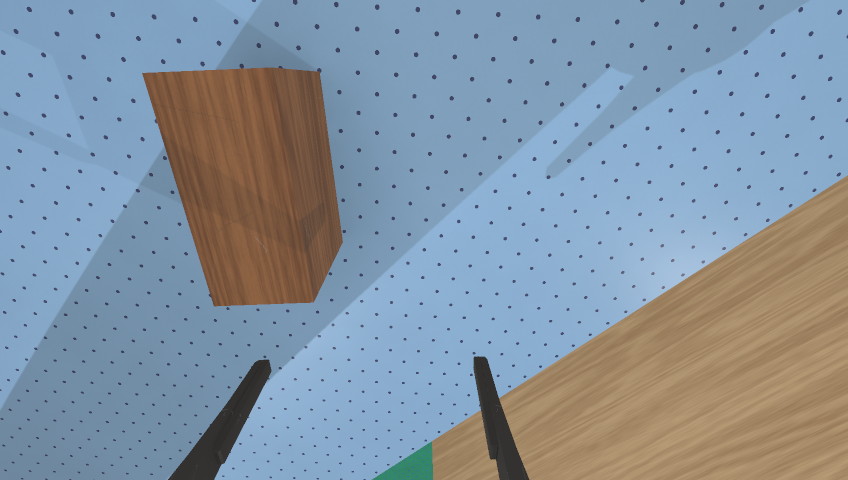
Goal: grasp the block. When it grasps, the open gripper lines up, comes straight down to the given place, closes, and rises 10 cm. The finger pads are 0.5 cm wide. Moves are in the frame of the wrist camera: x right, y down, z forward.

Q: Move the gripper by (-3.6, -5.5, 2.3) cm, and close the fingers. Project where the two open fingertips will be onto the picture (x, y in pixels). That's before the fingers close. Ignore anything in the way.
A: (197, 190) and (365, 187)

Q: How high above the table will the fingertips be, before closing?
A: 2.2 cm

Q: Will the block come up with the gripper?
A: Yes.
